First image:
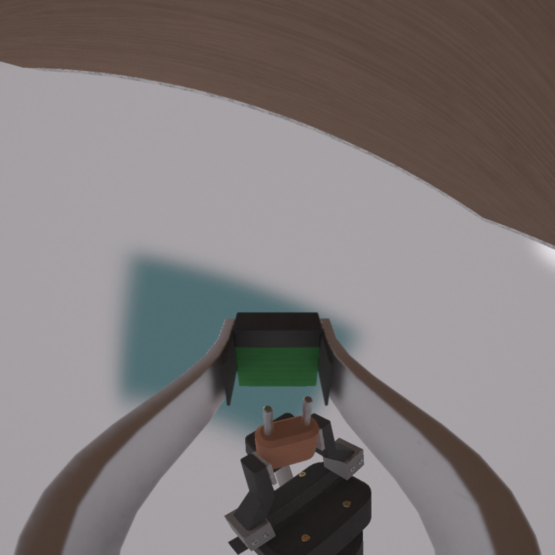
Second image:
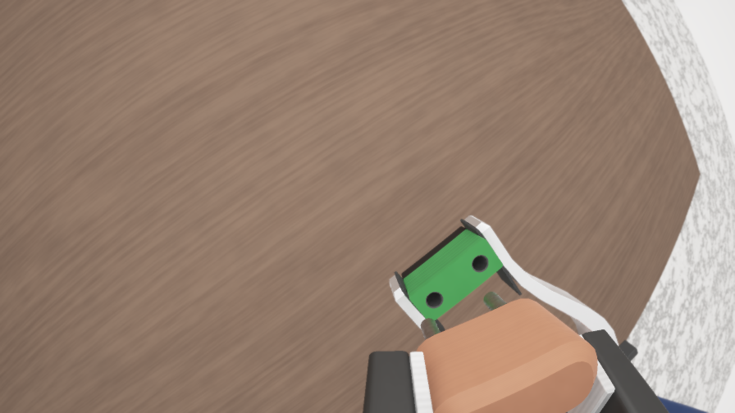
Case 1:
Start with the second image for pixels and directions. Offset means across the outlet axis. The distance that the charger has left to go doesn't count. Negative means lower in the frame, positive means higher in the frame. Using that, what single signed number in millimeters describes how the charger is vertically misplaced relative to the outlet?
-3.2 mm
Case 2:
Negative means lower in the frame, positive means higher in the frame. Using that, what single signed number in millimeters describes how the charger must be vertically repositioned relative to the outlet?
+3.2 mm
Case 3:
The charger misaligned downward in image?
Yes
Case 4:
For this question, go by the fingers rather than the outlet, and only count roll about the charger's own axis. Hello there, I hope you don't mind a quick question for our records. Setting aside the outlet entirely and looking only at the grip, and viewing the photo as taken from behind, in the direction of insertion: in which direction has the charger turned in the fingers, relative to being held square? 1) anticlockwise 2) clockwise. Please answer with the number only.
1
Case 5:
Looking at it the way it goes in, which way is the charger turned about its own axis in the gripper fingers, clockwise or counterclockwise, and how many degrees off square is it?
22° counterclockwise
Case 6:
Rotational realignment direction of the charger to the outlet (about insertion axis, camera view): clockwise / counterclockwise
counterclockwise
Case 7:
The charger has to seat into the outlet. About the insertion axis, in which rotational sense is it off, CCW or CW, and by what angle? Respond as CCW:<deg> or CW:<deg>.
CW:17
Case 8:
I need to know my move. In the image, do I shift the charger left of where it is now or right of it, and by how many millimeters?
Right of it, 3.6 mm
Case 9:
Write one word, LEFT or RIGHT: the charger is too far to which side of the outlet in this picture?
LEFT
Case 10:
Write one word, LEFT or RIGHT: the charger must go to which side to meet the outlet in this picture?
RIGHT
